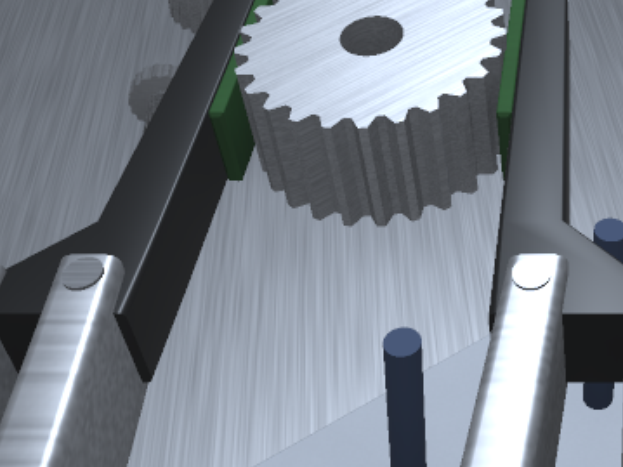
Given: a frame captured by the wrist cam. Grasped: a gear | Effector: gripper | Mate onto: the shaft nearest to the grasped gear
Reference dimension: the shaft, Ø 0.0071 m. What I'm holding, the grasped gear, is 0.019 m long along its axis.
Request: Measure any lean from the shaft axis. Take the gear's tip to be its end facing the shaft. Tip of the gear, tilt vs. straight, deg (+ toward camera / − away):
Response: -4.7°
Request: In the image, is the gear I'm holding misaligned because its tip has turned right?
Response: Yes
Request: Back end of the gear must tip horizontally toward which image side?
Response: Right
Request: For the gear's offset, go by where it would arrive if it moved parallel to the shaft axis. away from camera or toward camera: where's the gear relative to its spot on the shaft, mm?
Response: toward camera, 9.3 mm
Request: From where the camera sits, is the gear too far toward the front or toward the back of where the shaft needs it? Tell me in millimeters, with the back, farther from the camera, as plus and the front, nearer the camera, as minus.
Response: -9.3 mm
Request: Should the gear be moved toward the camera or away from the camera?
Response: away from the camera
